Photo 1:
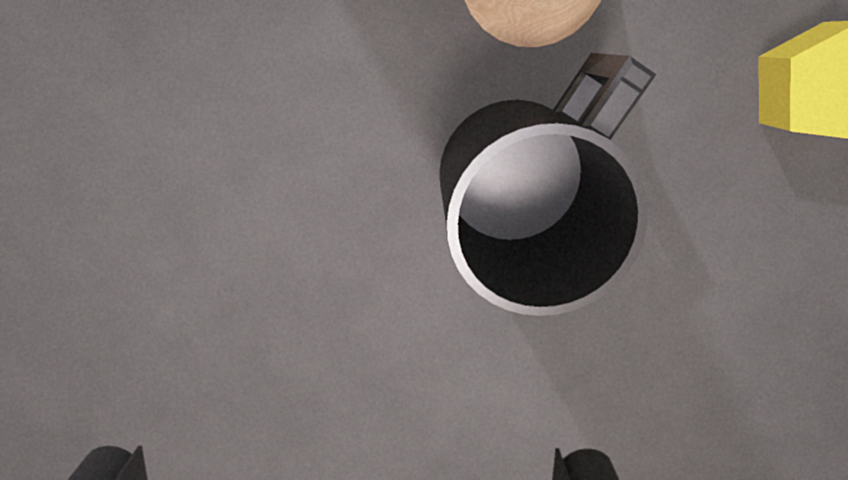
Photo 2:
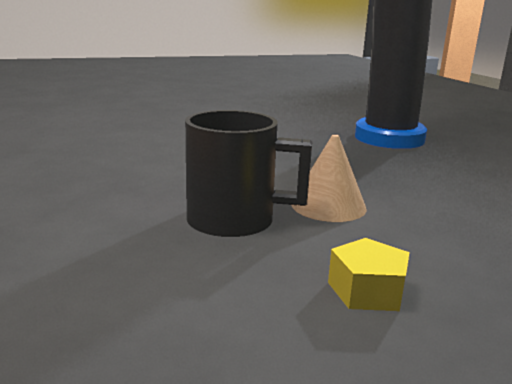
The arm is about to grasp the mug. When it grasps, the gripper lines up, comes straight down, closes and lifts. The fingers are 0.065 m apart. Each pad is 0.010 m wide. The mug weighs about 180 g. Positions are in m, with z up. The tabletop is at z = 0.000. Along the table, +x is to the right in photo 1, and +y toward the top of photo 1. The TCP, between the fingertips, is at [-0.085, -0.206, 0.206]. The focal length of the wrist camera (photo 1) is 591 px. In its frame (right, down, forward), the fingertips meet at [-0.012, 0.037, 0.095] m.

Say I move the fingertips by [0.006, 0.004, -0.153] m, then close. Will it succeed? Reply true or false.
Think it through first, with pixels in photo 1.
Open fingertips: [324, 199] and [485, 201]
Their height above the table: 0.053 m
Way in: clear.
The fingers overlap it by 0.030 m from their tips.
Width at the pads: 0.004 m
Once gripped, the pads press on it head-on.
Weight: about 180 g
Center of mass: [533, 180], 0.038 m horizontally from the middle of where it's gripped
The pads can hold that.
Answer: true

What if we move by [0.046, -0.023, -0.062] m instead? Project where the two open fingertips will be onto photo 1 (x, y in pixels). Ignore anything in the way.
[428, 382] and [666, 384]

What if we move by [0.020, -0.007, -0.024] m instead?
[302, 418] and [623, 420]
